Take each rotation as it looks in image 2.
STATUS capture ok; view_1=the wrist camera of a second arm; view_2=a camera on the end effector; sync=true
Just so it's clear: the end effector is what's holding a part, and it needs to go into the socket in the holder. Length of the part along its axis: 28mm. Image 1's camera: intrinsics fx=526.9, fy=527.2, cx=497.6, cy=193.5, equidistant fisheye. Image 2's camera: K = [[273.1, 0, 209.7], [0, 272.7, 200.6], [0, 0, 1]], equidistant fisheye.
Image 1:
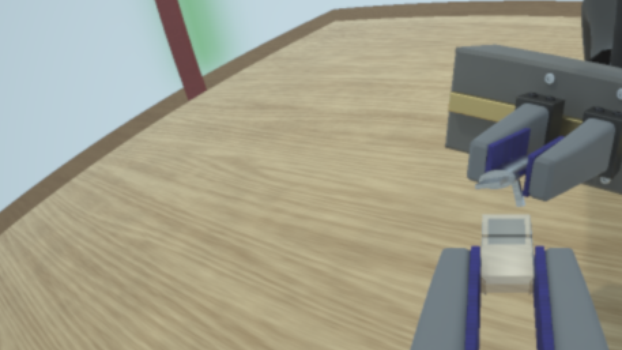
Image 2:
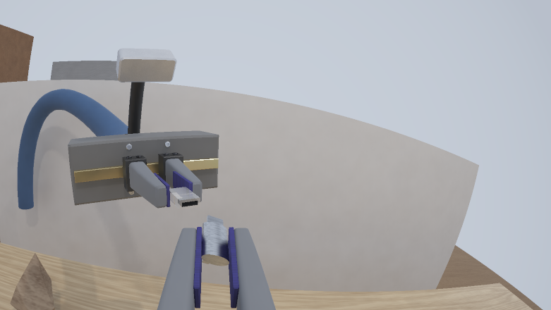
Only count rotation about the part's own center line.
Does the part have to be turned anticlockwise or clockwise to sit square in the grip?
anticlockwise
